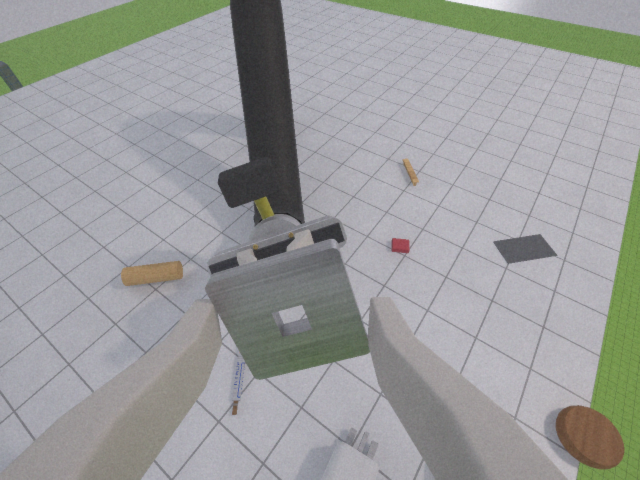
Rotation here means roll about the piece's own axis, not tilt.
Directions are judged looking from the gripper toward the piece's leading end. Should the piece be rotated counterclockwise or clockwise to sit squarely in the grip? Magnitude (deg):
clockwise, 17°
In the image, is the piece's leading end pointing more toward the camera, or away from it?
away
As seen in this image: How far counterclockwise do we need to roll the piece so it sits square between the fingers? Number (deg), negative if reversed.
-17
